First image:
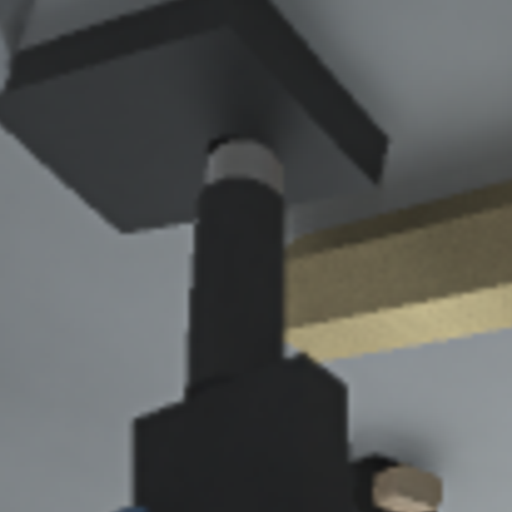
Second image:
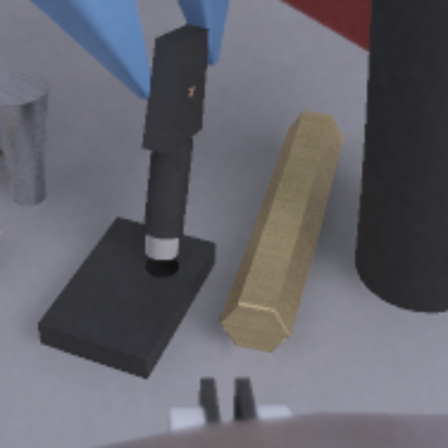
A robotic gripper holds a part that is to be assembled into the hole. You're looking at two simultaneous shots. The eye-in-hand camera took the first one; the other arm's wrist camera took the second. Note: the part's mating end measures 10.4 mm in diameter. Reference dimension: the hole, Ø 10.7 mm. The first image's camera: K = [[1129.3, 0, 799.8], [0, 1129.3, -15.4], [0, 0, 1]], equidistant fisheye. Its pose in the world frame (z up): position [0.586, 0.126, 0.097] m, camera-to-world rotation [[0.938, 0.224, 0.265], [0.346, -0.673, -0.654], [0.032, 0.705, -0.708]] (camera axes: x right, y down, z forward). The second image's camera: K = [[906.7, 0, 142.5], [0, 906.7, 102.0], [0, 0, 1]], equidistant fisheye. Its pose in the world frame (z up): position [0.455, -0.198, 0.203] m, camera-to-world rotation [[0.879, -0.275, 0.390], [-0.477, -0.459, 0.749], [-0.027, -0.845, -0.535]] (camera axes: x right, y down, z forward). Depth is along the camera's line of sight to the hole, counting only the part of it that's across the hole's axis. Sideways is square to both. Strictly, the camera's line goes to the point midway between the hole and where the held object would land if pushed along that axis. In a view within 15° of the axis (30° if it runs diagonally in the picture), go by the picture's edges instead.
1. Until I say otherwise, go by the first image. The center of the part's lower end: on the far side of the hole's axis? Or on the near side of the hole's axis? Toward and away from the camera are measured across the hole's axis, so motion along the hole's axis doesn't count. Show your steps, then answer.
The first image: tip at (244, 166), hole at (241, 160)
The second image: tip at (161, 252), hole at (162, 266)
Let g be the gap along the axis, d the offset away from the first image's camera, and s the offset to the right in the first image
s ≈ 0.6 mm
In the first image it looks 0.7 mm out along the axis: 0.85 g + 0.53 d = 0.7
In the second image it looks 4.2 mm out along the axis: 0.73 g - 0.65 d + 0.19 s = 4.2
Solving: g = 2.8 mm, d = -3.2 mm
Final answer: near side
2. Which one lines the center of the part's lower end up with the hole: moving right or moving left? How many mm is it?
left, 0.6 mm
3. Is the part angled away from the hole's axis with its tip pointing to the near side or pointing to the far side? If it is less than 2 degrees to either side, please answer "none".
far side
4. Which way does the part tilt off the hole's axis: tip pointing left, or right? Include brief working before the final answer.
Tip at (244, 166)
50 mm back along its center line: (237, 490)
If it were straight, that would be at (151, 506)
The difference has a component of 78.1 px right
At about 8.66 px/mm, that's 78.1 / 8.66 = 9.0 mm
Its rear end leans asin(9.0 / 50) = 10° that way, so its tip points left
Final answer: left
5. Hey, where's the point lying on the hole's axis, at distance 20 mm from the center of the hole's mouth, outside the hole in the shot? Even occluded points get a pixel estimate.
(204, 280)
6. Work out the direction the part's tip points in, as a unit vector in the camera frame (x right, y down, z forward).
[-0.30, -0.61, 0.73]
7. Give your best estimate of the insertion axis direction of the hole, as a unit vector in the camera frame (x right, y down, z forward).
[-0.03, -0.71, 0.71]
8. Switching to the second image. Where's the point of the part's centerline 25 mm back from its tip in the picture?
(168, 180)
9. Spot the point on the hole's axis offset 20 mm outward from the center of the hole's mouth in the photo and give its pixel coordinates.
(161, 217)
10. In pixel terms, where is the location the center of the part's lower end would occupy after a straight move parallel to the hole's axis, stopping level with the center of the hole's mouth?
(161, 259)
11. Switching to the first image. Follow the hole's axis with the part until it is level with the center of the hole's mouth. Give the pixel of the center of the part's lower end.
(249, 150)
